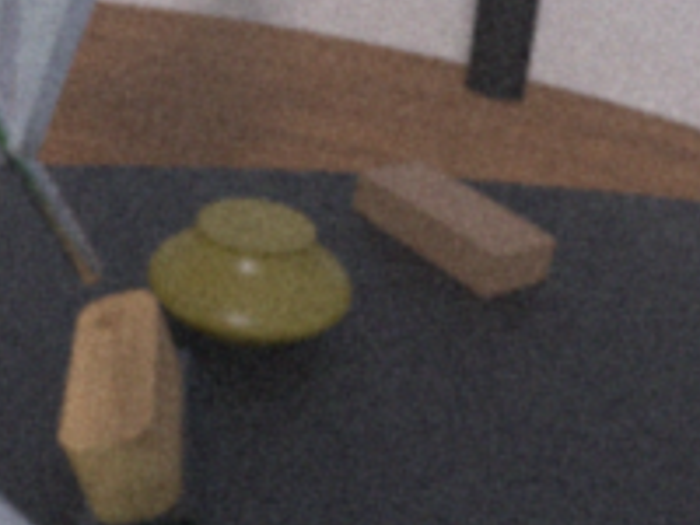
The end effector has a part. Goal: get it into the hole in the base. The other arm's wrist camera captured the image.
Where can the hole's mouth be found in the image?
[109, 319]
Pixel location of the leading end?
[93, 280]
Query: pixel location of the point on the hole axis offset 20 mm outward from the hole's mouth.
[85, 258]
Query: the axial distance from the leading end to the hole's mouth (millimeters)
13 mm
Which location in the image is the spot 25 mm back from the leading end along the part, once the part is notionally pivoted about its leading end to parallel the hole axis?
[61, 199]
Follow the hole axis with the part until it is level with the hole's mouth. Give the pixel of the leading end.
[109, 319]
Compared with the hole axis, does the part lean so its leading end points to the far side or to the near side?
far side
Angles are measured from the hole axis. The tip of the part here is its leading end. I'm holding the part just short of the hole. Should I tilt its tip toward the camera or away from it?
Toward the camera.
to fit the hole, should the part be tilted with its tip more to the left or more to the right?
left
